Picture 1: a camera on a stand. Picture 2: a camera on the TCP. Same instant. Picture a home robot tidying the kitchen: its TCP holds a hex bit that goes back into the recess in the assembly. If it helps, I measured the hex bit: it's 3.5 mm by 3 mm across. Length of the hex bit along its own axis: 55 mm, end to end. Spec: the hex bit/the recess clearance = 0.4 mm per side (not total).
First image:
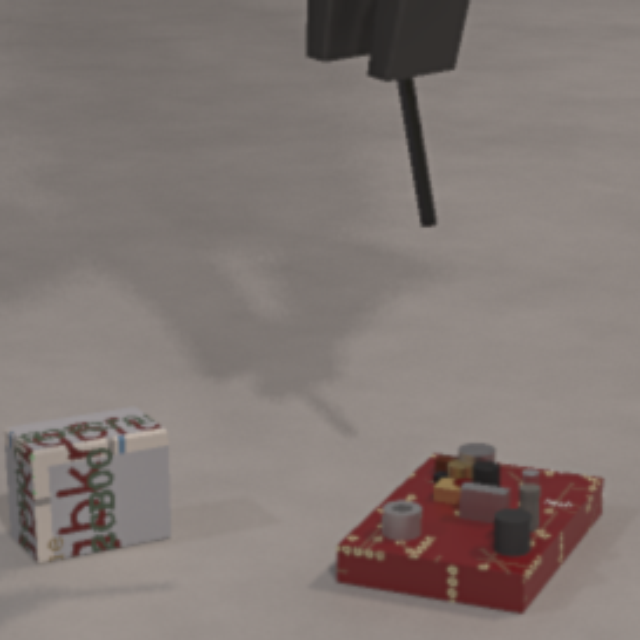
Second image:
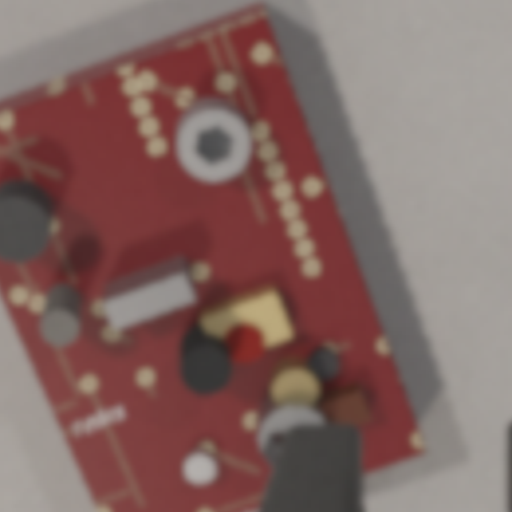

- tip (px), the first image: (429, 225)
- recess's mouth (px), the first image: (402, 508)
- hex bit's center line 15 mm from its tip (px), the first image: (416, 145)
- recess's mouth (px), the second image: (214, 145)
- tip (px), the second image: (280, 447)
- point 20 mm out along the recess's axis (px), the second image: (220, 200)
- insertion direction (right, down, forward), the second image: [-0.06, -0.39, 0.92]
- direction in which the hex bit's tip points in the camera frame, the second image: [-0.24, -0.32, 0.92]
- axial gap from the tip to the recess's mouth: 52.5 mm
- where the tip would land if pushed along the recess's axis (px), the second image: (251, 248)
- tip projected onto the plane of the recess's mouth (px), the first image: (425, 487)
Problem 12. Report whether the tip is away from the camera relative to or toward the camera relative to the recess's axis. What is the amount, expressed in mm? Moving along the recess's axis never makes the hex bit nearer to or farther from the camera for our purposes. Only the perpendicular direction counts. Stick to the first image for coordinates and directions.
10.9 mm away
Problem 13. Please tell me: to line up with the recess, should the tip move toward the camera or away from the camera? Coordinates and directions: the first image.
toward
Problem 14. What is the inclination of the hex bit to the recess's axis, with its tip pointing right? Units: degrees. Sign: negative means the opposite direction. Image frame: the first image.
10
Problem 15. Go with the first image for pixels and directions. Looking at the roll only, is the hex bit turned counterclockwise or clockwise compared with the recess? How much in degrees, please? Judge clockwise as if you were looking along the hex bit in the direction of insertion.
Hard to tell from this view: somewhere between 35° clockwise and 7° clockwise. I'd look again from closer, or from another side.
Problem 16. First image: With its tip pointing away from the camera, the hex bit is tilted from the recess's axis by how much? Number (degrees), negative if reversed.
-4
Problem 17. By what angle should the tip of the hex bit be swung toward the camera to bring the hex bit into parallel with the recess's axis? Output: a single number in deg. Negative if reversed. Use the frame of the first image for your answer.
-4
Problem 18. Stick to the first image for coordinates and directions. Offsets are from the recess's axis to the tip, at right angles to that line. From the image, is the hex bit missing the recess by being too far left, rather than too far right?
No
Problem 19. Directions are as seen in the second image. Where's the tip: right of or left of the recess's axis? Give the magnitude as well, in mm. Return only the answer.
2.4 mm right
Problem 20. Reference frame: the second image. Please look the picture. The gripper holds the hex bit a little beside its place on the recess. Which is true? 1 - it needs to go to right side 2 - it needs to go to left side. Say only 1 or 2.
2
